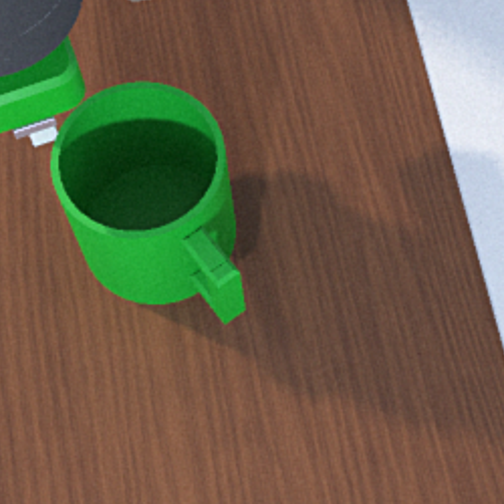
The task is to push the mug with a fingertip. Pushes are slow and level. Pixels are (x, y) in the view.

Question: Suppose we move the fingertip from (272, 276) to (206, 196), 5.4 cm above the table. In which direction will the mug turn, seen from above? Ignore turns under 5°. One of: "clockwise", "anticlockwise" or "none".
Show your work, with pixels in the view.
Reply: In the view, it goes mostly up.
The center of mass is at (157, 211). Projected to the push's height, it's at (153, 195).
The push's line passes right of the center of mass.
Pushing up, right of the center of mass, turns it counterclockwise.
Answer: anticlockwise
